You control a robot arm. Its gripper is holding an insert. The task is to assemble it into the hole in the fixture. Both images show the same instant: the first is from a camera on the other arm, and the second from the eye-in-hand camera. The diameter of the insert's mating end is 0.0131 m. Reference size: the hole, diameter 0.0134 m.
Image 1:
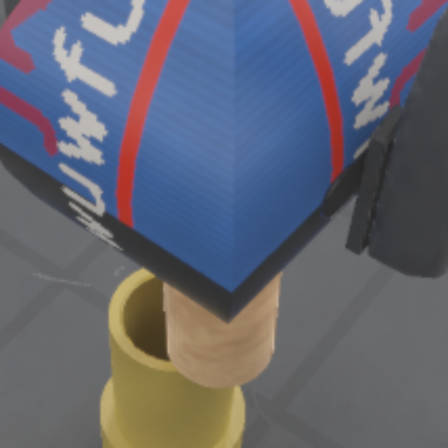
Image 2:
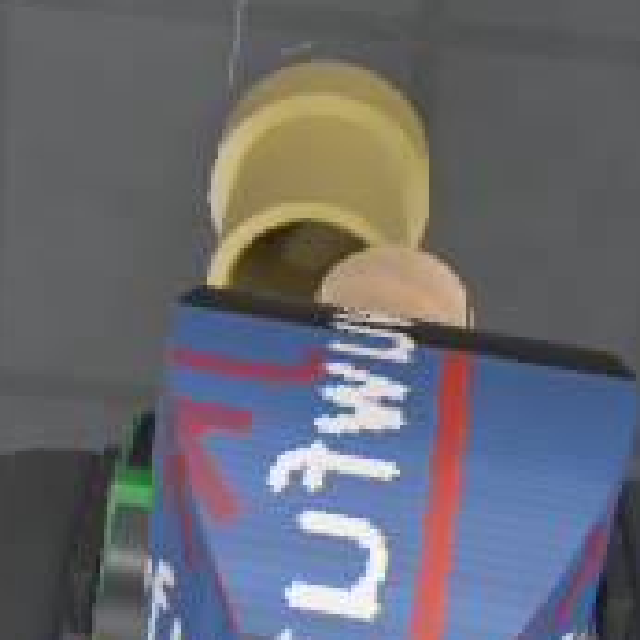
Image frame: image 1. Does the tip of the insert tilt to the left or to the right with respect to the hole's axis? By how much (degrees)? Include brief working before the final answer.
Tip at [220, 345]
30 mm back along its center line: [224, 170]
If it were straight, that would be at [237, 172]
The difference has a component of 13.3 px to the left
At about 10.25 px/mm, that's 13.3 / 10.25 = 1.3 mm
Its back end leans asin(1.3 / 30) = 2° that way, so its tip points to the right
Answer: right, 2 degrees
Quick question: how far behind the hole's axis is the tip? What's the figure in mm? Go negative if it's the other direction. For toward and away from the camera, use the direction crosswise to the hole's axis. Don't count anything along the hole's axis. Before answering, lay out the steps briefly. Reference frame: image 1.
Image 1: tip at [220, 345], hole at [176, 314]
Image 2: tip at [392, 315], hole at [307, 297]
Let g be the gap along the axis, d the offset away from image 1's camera, and s the offset to the right in image 1
s ≈ 5.7 mm
In image 1 it looks -3.5 mm out along the axis: 0.58 g + 0.81 d - 0.03 s = -3.5
In image 2 it looks 0.6 mm out along the axis: 0.41 g - 0.75 d - 0.52 s = 0.6
Solving: g = 0.5 mm, d = -4.5 mm
Answer: -4.5
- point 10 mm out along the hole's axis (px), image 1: [177, 264]
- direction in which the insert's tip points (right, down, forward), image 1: [0.02, 0.57, 0.82]
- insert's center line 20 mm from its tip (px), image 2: [379, 432]
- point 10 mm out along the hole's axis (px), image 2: [301, 349]
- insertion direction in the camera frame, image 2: [0.02, -0.31, 0.95]
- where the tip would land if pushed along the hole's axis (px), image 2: [392, 312]
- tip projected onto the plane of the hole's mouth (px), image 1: [219, 347]
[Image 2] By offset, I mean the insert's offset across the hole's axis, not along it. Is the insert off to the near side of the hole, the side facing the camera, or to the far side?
far
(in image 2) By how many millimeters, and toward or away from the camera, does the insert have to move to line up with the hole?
0.8 mm toward the camera.
